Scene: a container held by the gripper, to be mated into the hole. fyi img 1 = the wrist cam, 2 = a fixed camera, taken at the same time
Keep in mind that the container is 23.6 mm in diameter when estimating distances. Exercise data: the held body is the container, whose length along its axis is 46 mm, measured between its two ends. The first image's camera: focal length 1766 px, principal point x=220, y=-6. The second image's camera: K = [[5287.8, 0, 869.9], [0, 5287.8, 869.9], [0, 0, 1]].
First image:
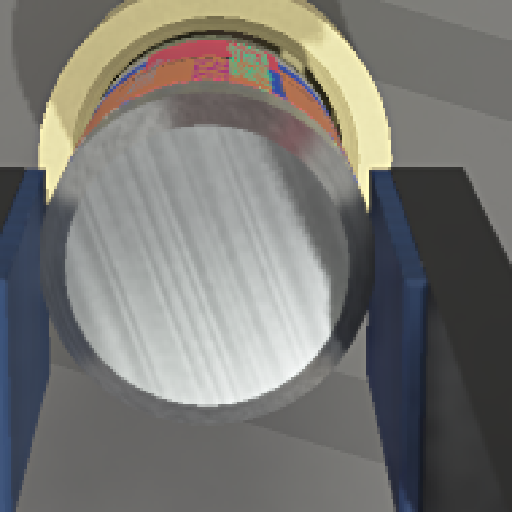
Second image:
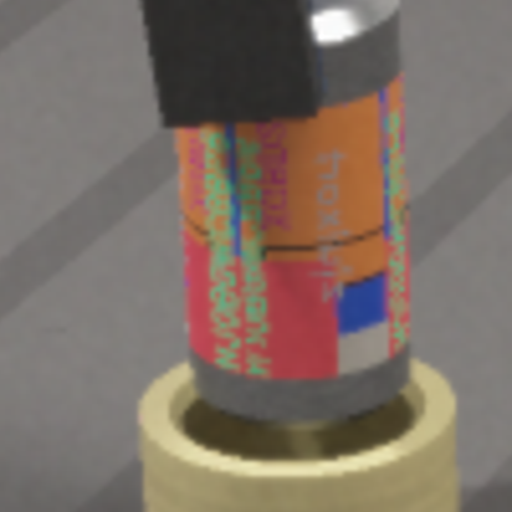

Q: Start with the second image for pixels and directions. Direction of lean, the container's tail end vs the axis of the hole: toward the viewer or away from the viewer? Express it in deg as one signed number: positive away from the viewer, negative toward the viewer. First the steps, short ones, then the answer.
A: Leading end at x=302, y=390
30 mm back along its center line: x=290, y=131
If it were straight, that would be at x=290, y=131
The difference has a component of 0.2 px away from the viewer
At about 3.74 px/mm, that's 0.2 / 3.74 = 0.1 mm
Its tail end leans asin(0.1 / 30) = 0° that way
Final answer: 0
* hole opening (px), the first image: x=215, y=160
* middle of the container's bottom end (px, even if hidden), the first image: x=211, y=157
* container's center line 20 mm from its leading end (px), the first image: x=210, y=195
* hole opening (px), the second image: x=297, y=406
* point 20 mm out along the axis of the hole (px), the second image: x=289, y=235
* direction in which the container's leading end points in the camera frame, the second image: [-0.01, 0.86, 0.51]
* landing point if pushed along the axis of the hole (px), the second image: x=303, y=405
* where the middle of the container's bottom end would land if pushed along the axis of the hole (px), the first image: x=211, y=154
